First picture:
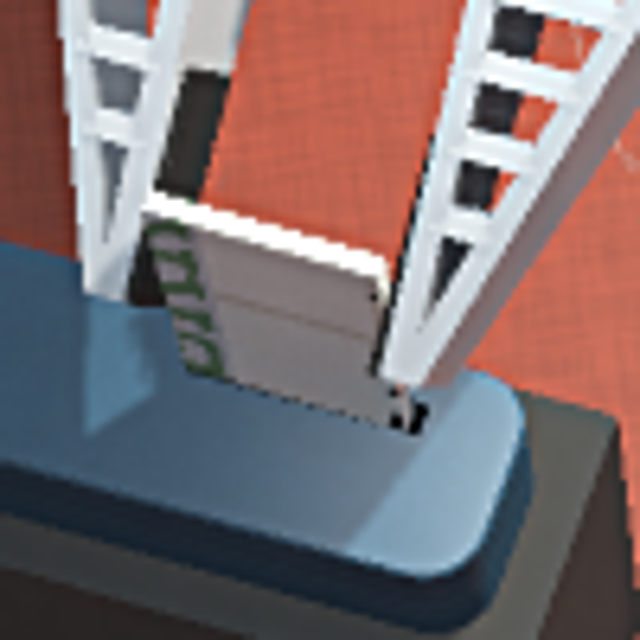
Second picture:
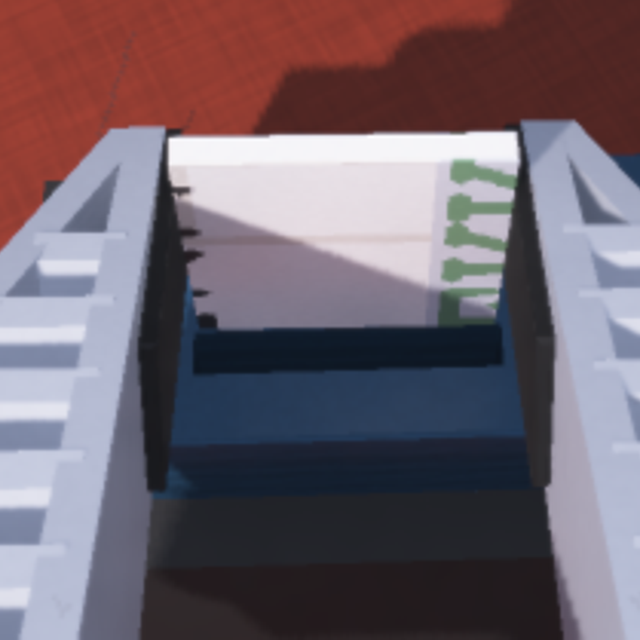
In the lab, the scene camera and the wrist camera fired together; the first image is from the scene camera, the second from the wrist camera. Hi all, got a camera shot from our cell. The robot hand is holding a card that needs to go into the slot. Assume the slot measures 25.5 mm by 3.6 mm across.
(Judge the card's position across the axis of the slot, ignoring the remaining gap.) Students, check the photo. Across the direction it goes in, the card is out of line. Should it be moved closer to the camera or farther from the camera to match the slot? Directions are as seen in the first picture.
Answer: Farther
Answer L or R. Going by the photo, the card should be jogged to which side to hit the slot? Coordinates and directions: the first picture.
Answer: R
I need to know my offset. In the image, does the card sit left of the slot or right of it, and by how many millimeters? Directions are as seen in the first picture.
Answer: Left of it, 0.9 mm
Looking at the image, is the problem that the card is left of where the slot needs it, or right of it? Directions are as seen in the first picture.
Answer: It's left of it.
